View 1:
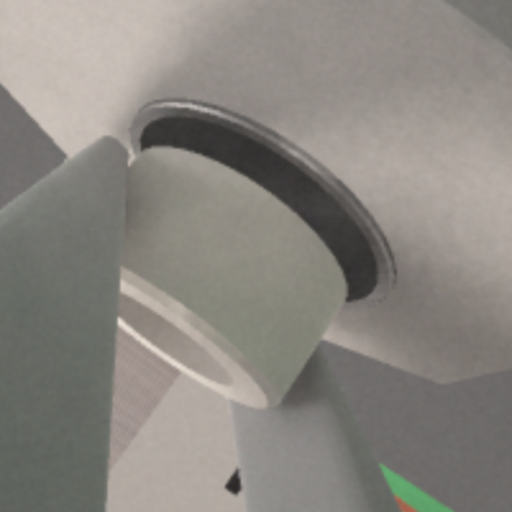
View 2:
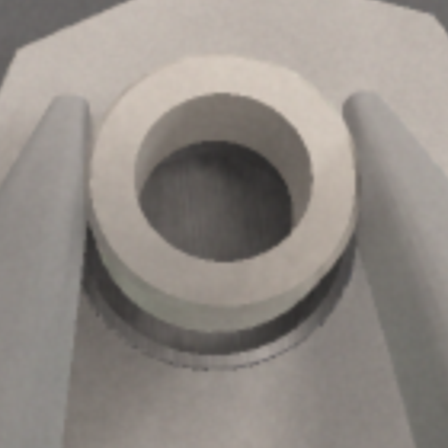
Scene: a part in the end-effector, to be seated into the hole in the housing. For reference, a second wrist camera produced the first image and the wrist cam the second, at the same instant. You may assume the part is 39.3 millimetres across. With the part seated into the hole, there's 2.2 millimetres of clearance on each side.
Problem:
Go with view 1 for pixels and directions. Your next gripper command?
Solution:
It's lined up and straight, so push it straight in.
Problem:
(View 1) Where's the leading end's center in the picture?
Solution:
(236, 234)
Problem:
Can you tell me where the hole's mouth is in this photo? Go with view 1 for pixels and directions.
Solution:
(253, 216)
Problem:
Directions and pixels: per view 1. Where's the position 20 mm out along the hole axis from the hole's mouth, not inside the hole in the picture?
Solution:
(181, 319)
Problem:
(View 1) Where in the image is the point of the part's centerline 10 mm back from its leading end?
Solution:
(200, 285)
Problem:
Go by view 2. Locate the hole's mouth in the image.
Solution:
(214, 224)
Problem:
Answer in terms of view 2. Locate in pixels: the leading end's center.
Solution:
(215, 212)
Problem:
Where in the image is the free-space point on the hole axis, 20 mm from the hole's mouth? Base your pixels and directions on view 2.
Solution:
(221, 190)
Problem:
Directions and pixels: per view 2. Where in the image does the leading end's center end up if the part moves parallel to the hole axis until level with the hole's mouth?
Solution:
(214, 217)
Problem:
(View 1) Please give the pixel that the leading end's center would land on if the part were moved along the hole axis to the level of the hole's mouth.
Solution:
(249, 216)
